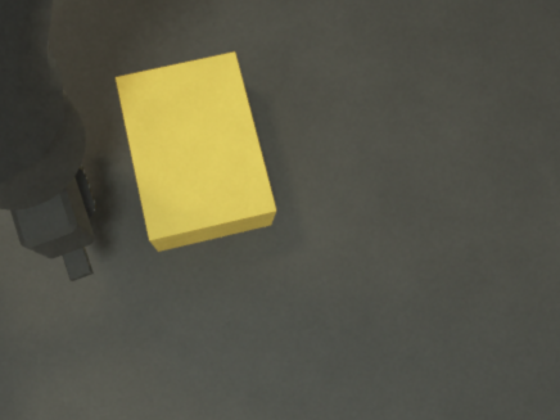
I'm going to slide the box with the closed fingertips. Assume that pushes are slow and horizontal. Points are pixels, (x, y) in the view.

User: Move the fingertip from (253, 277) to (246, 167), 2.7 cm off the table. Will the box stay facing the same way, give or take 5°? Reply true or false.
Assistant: false
